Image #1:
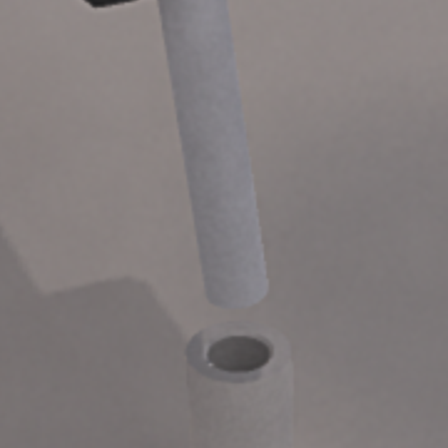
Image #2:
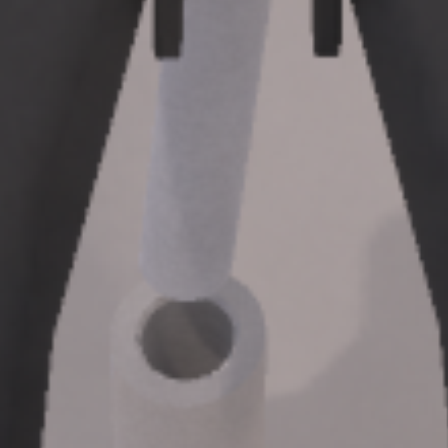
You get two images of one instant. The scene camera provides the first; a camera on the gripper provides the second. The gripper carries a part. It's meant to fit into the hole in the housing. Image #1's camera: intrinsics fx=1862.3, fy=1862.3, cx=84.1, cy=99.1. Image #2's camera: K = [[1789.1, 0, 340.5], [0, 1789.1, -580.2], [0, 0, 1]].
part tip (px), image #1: x=236, y=290
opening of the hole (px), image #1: x=238, y=351
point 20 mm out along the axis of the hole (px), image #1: x=234, y=235
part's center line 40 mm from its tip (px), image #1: x=199, y=48
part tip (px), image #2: x=185, y=259
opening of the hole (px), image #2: x=187, y=333
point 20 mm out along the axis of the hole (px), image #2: x=185, y=190
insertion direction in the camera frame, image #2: [-0.02, 0.90, 0.44]
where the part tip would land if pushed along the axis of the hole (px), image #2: x=187, y=334
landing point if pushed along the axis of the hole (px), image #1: x=238, y=350

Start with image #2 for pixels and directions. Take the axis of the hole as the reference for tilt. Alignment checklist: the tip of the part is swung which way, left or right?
left

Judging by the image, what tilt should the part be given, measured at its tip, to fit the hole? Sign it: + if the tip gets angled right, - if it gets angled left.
5.9°
